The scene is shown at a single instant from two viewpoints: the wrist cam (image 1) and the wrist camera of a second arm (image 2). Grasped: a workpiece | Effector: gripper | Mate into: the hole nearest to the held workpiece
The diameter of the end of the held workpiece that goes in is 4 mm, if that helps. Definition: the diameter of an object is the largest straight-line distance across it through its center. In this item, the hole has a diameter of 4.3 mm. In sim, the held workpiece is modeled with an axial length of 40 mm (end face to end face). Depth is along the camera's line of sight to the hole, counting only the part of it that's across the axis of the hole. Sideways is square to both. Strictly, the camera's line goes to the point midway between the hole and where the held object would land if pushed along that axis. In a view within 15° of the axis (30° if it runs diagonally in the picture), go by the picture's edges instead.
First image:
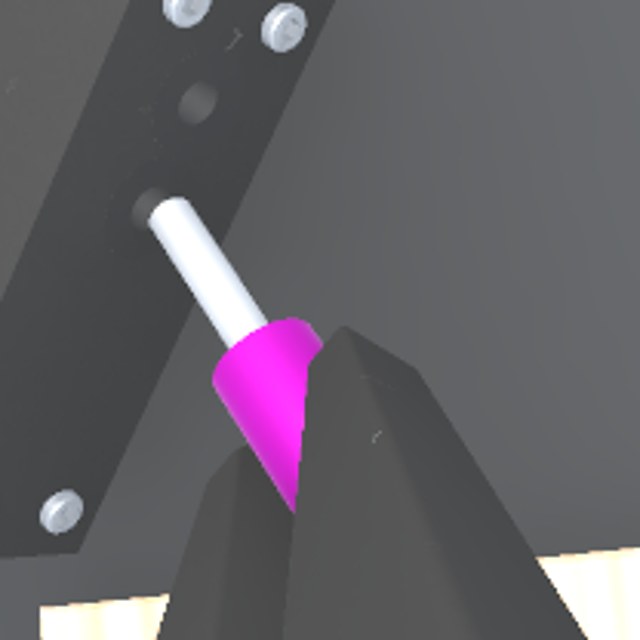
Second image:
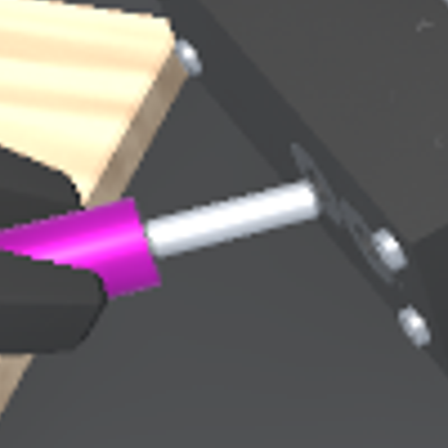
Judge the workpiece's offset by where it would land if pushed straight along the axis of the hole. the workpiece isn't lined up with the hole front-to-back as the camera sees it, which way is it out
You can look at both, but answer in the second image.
back, away from the camera

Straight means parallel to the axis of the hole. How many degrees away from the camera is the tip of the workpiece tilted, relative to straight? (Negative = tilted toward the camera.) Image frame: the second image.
-9°

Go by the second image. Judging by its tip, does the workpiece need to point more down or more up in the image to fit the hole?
up

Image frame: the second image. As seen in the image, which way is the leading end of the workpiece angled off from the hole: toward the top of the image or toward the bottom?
bottom

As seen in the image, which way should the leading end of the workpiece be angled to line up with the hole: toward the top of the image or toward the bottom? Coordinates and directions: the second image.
top

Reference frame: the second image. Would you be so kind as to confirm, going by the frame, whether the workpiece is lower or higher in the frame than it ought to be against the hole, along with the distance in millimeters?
Lower, 1.1 mm

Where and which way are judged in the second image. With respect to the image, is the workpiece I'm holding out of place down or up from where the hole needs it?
down
